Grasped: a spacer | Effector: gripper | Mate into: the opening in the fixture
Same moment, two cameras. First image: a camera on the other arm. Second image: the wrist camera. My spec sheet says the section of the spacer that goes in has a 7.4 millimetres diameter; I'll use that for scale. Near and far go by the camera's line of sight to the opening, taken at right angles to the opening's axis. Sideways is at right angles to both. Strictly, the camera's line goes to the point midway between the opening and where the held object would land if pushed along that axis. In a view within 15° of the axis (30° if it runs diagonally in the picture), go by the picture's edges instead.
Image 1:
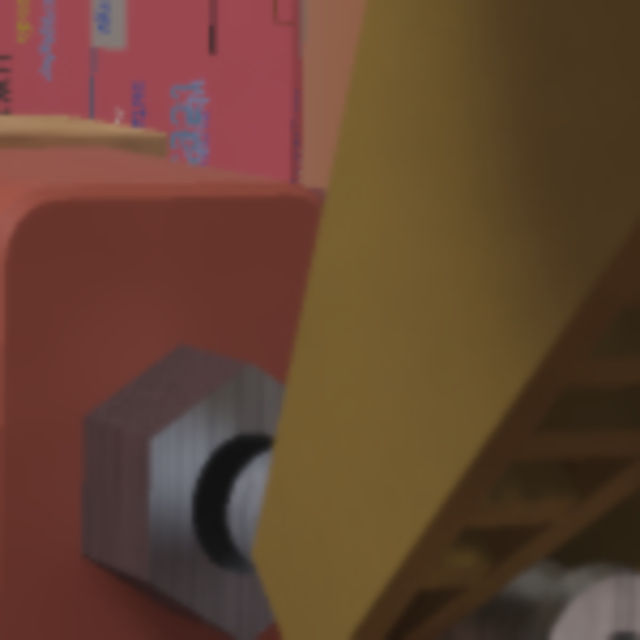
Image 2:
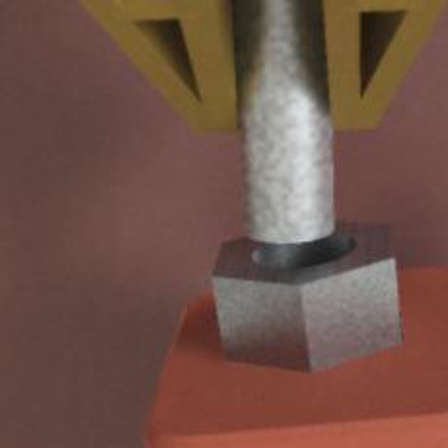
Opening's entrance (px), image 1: (249, 503)
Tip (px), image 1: (280, 509)
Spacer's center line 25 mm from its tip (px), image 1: (538, 633)
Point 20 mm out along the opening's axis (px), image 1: (469, 581)
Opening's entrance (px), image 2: (304, 249)
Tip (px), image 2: (289, 230)
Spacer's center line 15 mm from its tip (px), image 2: (281, 37)
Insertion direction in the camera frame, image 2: [0.13, 0.87, 0.47]
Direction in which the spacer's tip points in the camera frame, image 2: [0.04, 0.90, 0.44]
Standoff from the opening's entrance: 0.2 cm
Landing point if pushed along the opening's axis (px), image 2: (291, 251)
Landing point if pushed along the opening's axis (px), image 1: (263, 503)
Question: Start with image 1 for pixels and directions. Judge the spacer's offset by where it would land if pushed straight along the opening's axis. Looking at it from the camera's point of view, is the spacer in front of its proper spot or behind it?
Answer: behind
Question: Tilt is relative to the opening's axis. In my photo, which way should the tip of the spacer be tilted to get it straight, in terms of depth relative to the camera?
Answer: Toward the camera
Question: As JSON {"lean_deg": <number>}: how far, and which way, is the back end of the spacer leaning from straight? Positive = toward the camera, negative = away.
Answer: {"lean_deg": 4}
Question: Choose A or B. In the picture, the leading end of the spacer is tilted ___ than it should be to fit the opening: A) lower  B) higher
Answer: B
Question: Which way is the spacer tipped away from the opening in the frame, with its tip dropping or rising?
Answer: rising
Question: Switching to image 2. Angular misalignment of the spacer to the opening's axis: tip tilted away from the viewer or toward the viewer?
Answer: Toward
